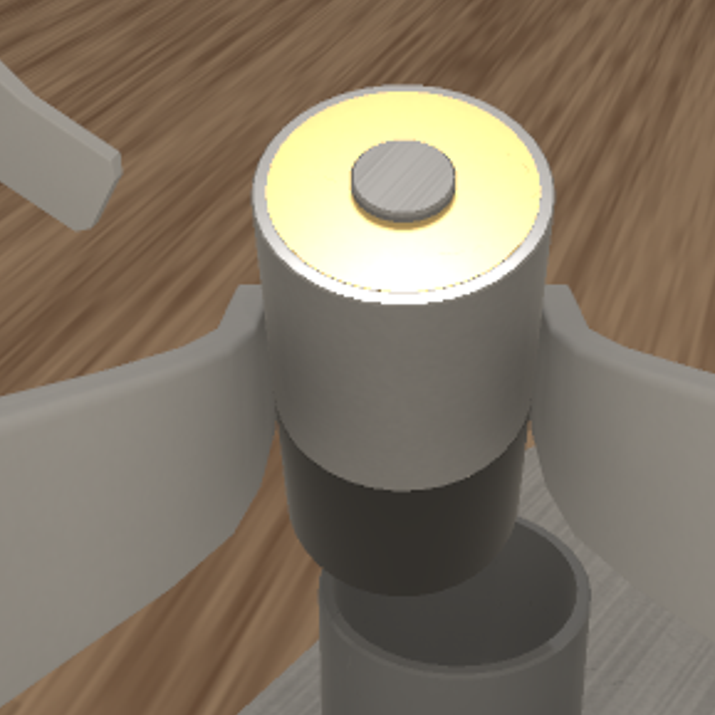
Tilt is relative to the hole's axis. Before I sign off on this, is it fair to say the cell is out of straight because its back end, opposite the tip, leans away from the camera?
No

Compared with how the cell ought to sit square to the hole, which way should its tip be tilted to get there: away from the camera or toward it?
Toward it

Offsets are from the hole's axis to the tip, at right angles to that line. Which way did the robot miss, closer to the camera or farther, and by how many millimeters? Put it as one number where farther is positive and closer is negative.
+0.7 mm

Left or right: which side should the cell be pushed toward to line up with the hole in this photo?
right

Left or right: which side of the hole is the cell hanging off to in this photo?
left

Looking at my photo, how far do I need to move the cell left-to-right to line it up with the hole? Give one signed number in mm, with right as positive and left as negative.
+6.0 mm
